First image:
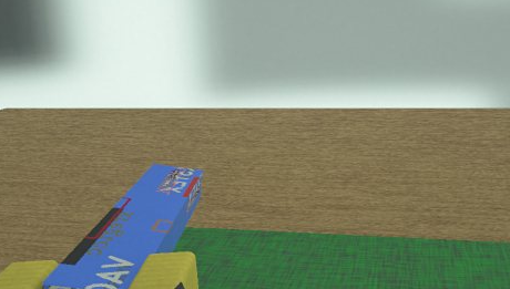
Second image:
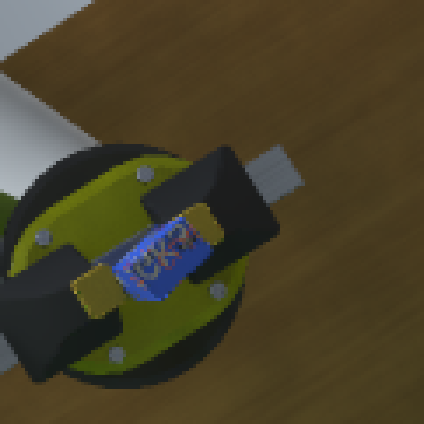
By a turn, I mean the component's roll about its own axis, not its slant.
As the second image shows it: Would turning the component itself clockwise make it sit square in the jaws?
yes
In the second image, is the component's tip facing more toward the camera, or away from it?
toward
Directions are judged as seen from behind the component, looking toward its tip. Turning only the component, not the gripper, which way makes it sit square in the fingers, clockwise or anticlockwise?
anticlockwise
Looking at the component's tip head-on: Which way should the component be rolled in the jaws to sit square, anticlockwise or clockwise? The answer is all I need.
clockwise
